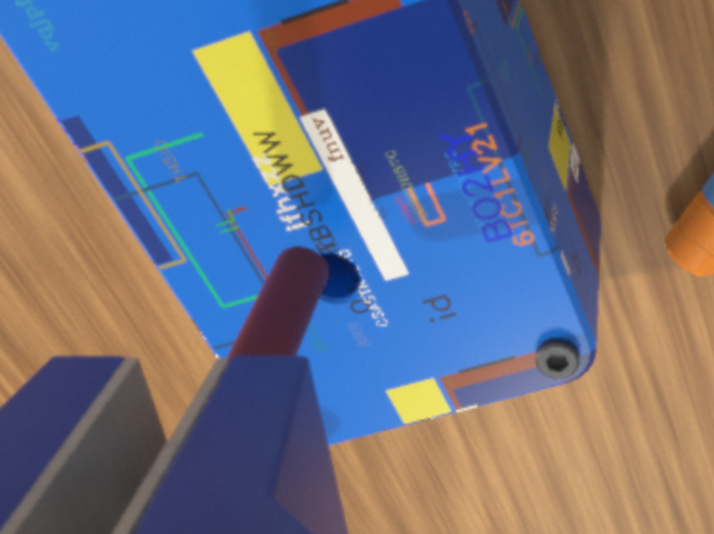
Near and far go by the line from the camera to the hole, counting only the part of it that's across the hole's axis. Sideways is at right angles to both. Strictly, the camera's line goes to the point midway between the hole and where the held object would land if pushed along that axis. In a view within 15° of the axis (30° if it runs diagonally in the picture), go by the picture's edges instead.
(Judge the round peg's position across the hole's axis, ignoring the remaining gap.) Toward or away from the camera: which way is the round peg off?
Toward the camera
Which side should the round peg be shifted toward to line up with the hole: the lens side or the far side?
the far side
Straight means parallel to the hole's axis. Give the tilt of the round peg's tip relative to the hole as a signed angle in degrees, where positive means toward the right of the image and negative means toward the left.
-2°
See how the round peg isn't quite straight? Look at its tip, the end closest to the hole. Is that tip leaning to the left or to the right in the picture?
Left
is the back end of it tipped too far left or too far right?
right
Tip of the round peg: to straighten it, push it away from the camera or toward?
Toward
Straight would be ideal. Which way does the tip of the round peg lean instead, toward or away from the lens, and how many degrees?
Away from the lens, 2°
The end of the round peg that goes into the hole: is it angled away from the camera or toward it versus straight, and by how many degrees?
Away from the camera, 2°
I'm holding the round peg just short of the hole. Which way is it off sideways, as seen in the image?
Left.
